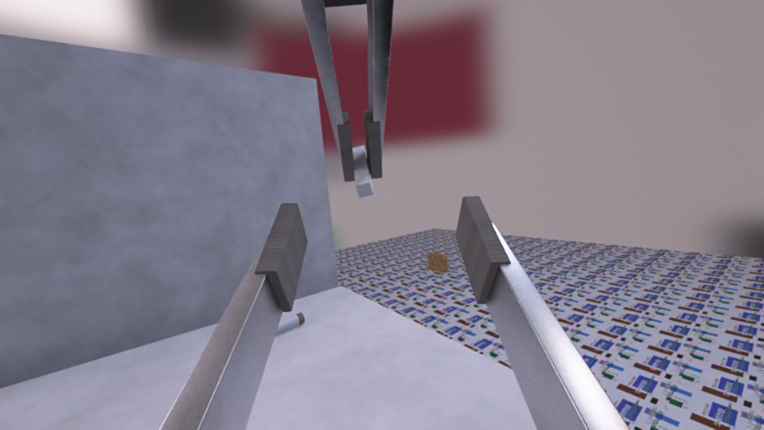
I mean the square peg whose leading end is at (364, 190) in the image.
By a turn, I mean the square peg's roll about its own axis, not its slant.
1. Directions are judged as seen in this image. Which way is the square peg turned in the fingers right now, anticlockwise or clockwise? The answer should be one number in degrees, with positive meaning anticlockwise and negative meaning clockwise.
10
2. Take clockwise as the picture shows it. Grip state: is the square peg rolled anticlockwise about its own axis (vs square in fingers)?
yes
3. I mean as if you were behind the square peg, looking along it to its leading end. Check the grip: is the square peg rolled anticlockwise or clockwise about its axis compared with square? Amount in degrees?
10° clockwise
